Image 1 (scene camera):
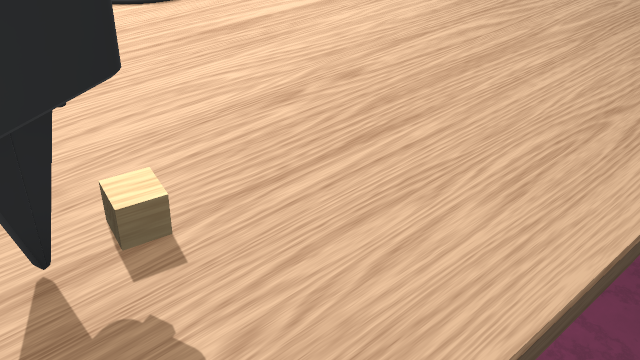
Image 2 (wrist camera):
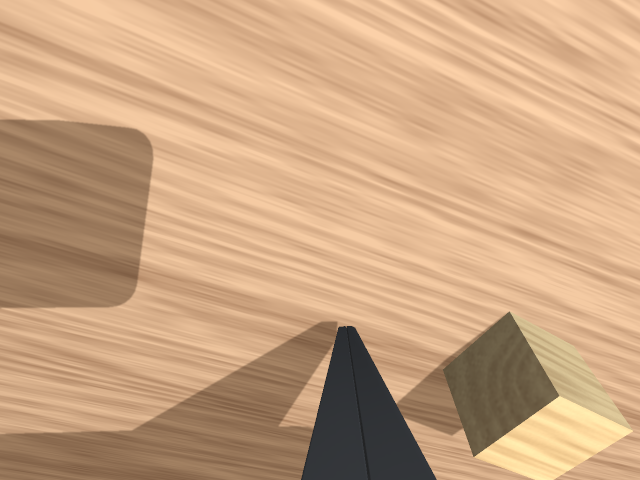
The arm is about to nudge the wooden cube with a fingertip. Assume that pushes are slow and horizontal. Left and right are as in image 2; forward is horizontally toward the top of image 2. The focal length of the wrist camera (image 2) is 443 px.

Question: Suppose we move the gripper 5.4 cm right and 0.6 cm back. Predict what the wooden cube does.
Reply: It slides, and turns clockwise by about 45° (seen from above).

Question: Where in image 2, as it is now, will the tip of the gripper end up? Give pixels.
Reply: (538, 343)

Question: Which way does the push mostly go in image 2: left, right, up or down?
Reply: right

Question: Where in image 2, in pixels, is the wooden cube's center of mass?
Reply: (527, 397)

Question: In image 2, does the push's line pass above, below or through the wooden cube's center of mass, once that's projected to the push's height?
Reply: Above it
